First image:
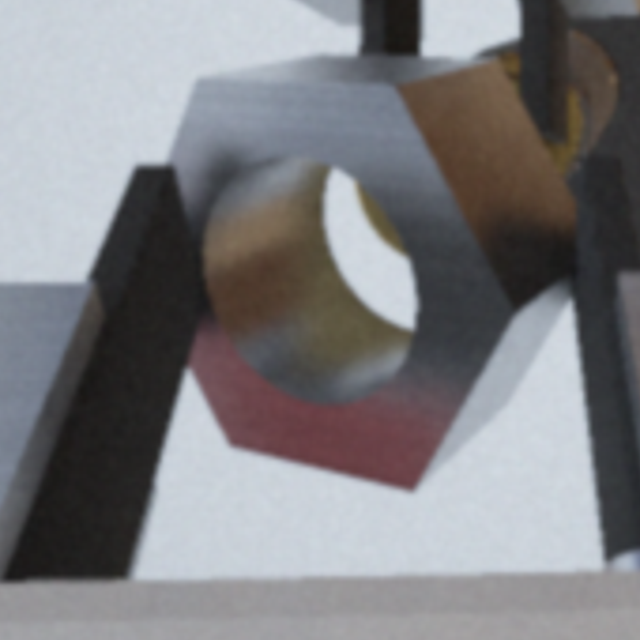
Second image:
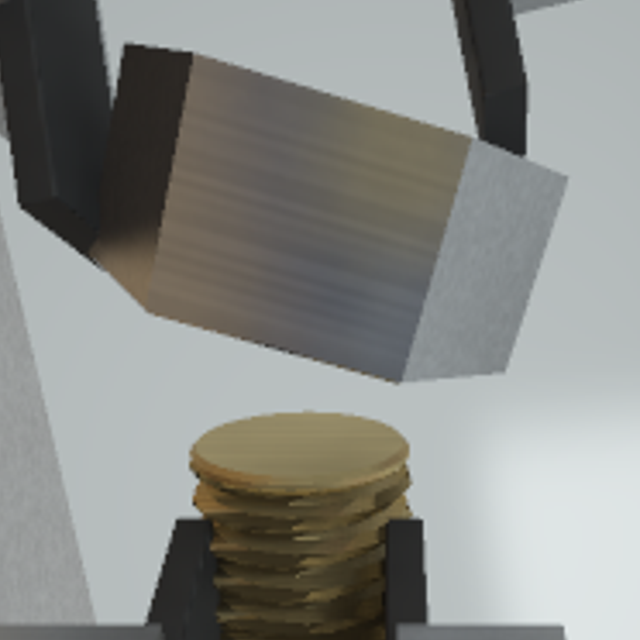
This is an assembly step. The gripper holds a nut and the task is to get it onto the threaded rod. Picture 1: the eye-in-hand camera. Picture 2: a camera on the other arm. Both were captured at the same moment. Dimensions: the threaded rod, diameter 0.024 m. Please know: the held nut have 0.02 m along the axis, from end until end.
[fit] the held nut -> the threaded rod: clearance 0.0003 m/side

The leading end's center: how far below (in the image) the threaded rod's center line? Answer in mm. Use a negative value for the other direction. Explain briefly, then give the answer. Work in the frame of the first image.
Leading end at (415, 227), threaded rod at (440, 179)
Gap along the axis ≈ 12.4 mm
Pushed straight on, it lands at (441, 203)
Its miss has a component of 24.0 px toward the bottom of the picture
Scale that way ≈ 7.95 px/mm
Offset = 24.0 / 7.95 = 3.0 mm
Answer: 3.0

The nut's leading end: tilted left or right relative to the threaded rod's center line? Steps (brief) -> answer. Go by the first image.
Leading end at (415, 227)
20 mm back along its center line: (306, 281)
If it were straight, that would be at (357, 277)
The difference has a component of 54.4 px left
At about 10.14 px/mm, that's 54.4 / 10.14 = 5.4 mm
Its rear end leans asin(5.4 / 20) = 16° that way, so its leading end points right
Answer: right

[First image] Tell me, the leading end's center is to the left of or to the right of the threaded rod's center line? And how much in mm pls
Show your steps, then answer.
Leading end at (415, 227), threaded rod at (440, 179)
Gap along the axis ≈ 12.4 mm
Pushed straight on, it lands at (441, 203)
Its miss has a component of 0.7 px right
Scale that way ≈ 7.89 px/mm
Offset = 0.7 / 7.89 = 0.1 mm
Answer: right, 0.1 mm

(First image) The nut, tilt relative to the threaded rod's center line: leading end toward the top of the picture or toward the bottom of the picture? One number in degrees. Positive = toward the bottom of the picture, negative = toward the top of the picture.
-3
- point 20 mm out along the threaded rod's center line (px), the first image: (394, 216)
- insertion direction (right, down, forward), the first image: [0.20, -0.16, 0.97]
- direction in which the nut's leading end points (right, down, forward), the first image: [0.45, -0.19, 0.87]
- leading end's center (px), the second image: (299, 317)
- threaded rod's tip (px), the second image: (300, 440)
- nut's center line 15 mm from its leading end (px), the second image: (336, 168)
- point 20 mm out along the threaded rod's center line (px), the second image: (293, 244)
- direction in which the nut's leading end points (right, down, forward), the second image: [-0.27, 0.90, 0.33]
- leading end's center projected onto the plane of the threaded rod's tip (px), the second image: (303, 432)
